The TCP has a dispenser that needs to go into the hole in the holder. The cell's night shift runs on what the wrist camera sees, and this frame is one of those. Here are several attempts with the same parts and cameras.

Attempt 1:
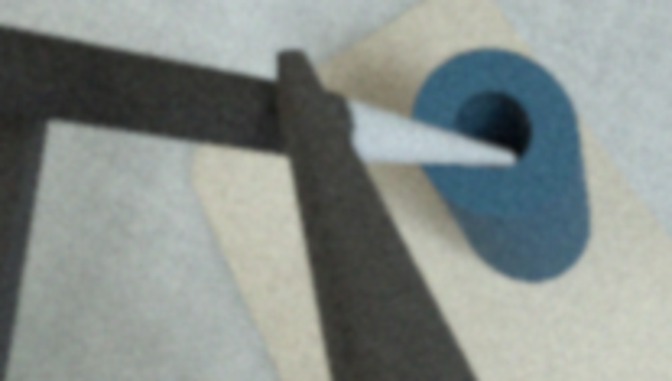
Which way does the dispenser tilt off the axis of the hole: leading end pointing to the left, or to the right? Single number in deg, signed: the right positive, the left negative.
35

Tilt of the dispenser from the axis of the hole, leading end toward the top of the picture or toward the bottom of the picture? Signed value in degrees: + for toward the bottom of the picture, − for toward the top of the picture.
-2

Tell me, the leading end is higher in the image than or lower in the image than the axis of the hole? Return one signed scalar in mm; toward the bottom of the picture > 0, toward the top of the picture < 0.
4

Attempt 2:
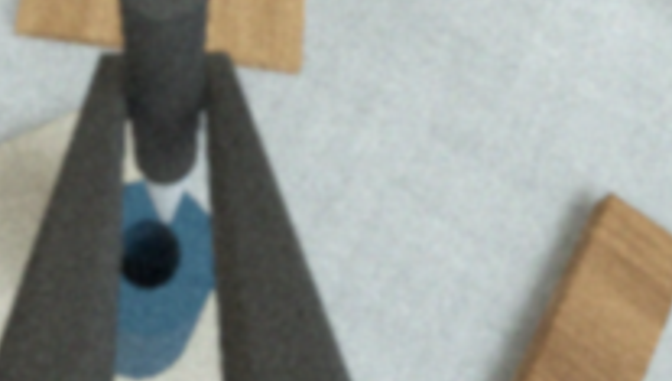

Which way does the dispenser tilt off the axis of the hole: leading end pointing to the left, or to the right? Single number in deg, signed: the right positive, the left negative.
3

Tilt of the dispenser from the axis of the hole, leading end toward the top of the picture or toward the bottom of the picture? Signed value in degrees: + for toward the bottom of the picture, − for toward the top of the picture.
0

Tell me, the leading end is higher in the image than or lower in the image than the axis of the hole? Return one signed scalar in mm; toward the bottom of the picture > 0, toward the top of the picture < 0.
-2

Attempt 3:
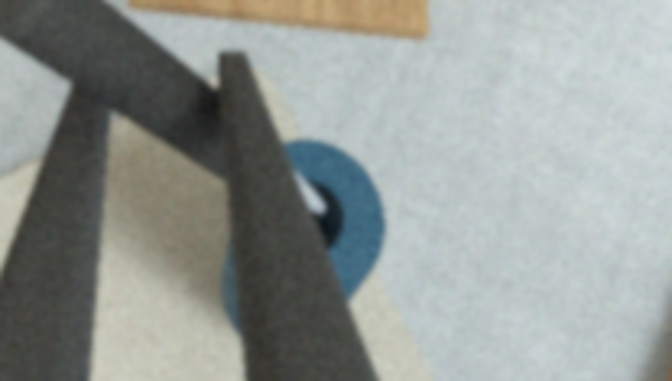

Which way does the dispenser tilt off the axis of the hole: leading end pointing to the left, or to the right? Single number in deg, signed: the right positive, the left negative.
25

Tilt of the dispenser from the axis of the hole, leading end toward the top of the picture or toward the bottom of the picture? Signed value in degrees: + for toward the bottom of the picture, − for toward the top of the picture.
-1

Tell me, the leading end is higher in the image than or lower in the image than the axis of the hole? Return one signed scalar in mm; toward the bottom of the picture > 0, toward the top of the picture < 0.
0

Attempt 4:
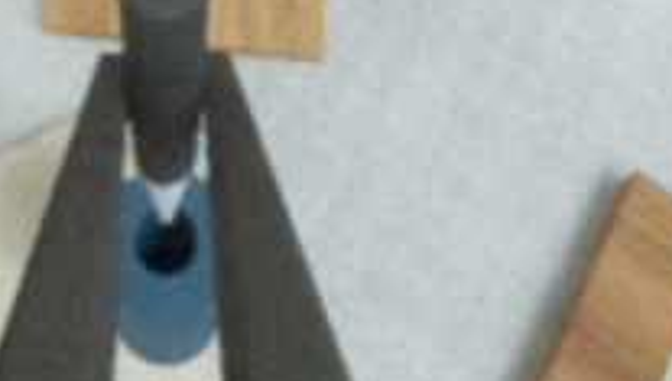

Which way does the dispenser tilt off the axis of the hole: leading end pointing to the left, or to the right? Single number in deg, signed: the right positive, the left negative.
0

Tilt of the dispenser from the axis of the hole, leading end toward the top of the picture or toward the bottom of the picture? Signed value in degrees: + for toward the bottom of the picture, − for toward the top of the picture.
0

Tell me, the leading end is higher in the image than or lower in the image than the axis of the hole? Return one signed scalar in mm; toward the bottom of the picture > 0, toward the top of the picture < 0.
0
